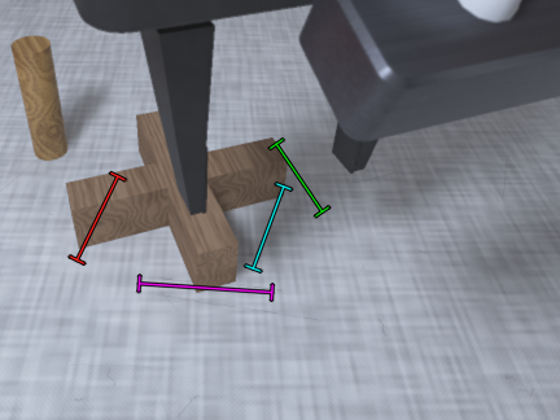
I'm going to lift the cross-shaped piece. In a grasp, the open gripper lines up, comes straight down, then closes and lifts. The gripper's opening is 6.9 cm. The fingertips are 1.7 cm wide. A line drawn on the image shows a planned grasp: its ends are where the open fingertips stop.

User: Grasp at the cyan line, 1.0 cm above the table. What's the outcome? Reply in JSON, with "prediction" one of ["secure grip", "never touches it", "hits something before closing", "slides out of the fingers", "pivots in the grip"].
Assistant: {"prediction": "hits something before closing"}
